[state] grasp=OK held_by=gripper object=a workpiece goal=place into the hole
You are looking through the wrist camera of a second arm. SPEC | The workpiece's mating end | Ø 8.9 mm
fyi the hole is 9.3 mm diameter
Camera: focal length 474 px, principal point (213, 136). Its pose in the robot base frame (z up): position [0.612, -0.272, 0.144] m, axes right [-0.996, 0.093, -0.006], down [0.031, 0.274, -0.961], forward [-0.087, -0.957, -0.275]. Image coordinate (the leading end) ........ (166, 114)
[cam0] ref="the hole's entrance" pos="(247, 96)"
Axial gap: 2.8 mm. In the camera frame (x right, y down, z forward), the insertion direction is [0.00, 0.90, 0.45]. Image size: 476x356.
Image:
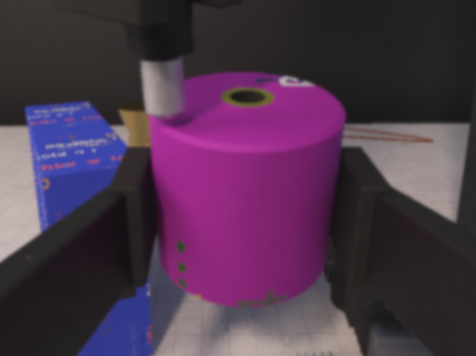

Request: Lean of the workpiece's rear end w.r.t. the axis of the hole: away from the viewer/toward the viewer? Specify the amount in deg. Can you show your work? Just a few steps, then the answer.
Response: If it were straight, the workpiece would be seen about 66° from end-on
It's seen about 72° from end-on
Its rear end leans 72 - 66 = 6° away from the viewer, so its leading end points toward the viewer
Final answer: Away, 6 degrees

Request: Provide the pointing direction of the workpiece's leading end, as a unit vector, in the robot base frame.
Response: [-0.04, -0.09, -1.00]

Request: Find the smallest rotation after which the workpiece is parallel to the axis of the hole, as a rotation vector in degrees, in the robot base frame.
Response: [-6, -2, 0]

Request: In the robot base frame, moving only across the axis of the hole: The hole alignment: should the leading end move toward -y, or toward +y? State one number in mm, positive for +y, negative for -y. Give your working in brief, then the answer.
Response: Move to the right ≈ 19.4 mm, along [-1.00, 0.08, 0.00]
Move away from the viewer ≈ 17.4 mm, along [-0.08, -0.98, 0.18]
y: 19.4 × 0.08 + 17.4 × -0.98 = -15.5 mm
Final answer: -15.5

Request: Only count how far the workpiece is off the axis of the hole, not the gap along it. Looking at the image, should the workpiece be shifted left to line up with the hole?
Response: No

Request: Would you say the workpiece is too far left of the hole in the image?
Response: Yes

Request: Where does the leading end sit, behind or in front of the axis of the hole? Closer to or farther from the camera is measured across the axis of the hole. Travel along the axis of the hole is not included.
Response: In front

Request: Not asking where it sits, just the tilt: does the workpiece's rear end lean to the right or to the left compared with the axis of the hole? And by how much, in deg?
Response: Left, 2 degrees
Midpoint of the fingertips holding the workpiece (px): (150, 5)
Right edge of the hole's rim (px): (265, 96)
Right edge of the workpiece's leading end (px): (180, 113)
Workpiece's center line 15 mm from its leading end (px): (160, 46)
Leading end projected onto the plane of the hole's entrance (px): (166, 125)
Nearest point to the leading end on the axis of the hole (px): (247, 86)
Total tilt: 6 degrees
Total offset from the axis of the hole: 26.0 mm
